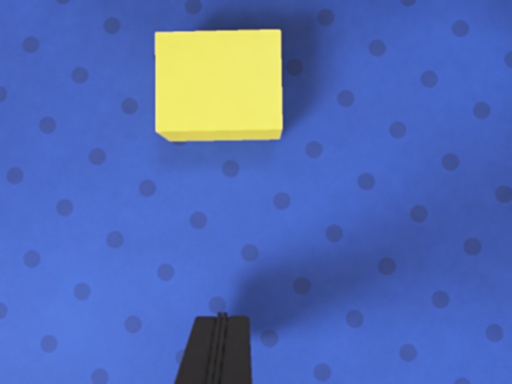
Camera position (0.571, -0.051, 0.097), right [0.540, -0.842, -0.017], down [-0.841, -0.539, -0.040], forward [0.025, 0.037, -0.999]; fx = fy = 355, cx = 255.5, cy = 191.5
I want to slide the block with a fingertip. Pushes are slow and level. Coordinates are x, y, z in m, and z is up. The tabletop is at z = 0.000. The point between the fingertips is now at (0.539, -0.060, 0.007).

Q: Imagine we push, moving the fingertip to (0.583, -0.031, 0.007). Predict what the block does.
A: It slides along with almost no turn.

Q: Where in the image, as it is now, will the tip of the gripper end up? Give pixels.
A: (221, 122)

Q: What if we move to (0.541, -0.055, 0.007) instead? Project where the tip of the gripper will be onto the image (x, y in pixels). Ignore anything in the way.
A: (211, 316)
